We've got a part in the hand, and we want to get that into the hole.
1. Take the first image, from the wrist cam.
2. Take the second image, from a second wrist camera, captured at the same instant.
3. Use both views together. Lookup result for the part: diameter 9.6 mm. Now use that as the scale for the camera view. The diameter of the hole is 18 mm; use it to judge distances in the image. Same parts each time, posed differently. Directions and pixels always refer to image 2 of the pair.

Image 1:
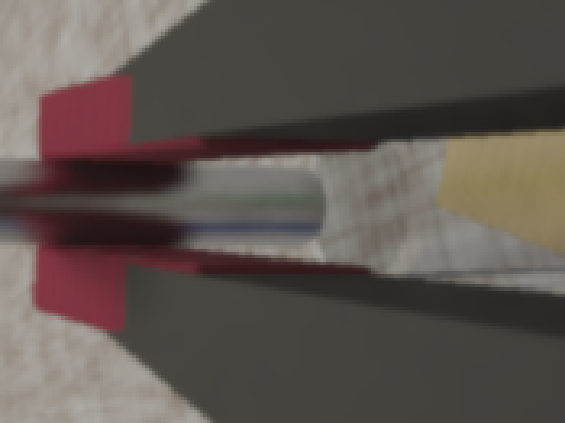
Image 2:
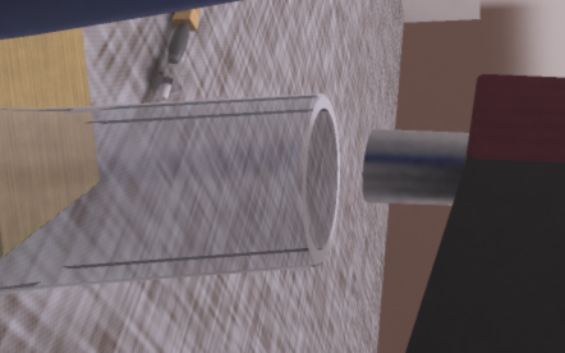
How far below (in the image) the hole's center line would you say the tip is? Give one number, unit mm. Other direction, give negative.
-1
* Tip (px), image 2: [370, 165]

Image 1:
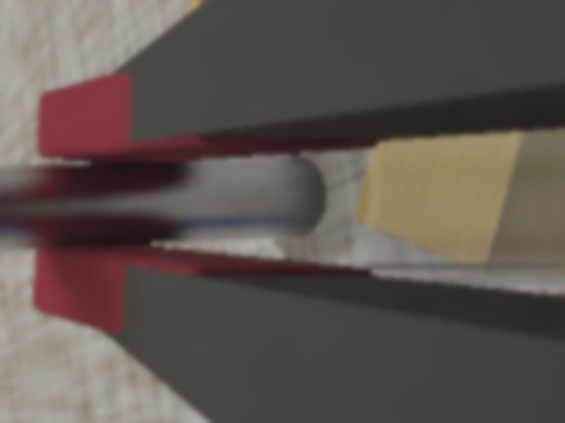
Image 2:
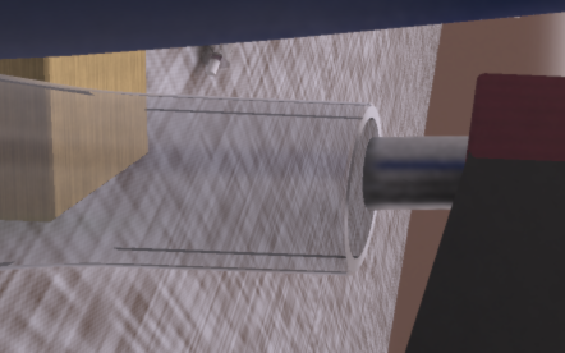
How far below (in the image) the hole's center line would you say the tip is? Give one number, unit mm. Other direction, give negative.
-2
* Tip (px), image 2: [371, 172]

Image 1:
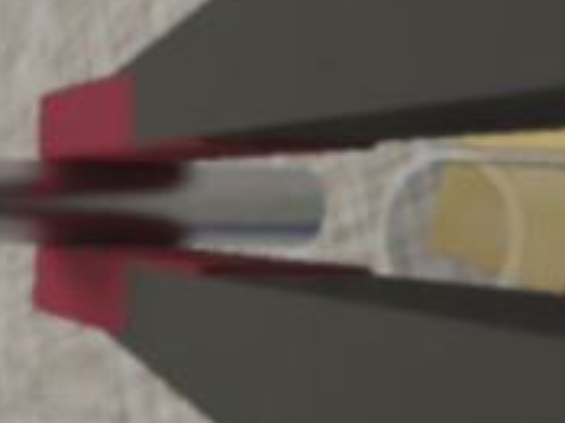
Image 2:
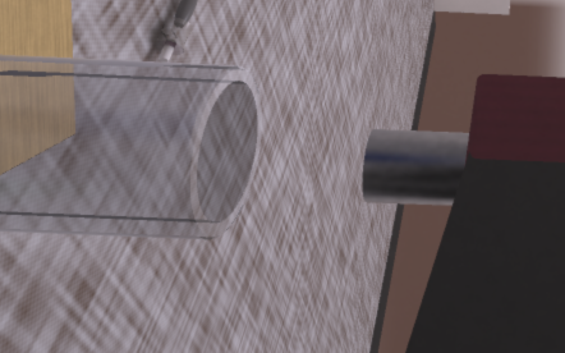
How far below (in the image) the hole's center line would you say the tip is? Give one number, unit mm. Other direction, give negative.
+1
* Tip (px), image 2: [370, 165]
